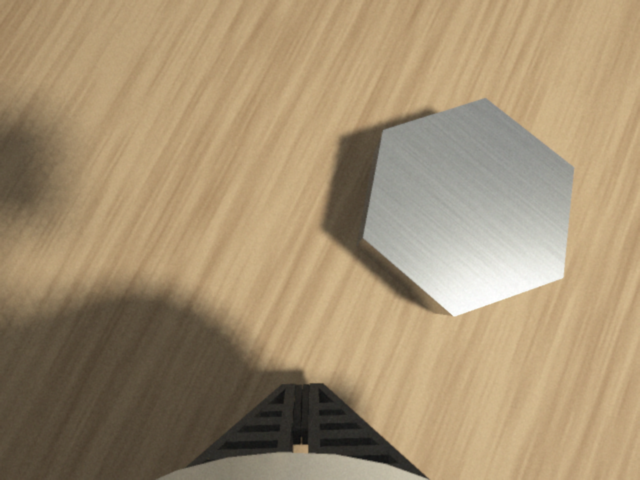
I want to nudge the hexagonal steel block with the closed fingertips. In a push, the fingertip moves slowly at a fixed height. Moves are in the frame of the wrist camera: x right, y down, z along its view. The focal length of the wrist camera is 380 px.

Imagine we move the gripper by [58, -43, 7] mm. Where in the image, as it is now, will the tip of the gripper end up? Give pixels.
[462, 264]

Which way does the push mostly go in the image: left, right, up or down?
right

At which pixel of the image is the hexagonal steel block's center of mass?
[458, 209]

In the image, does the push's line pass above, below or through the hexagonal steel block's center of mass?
Below it

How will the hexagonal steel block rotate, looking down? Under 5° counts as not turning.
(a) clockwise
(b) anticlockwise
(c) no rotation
b
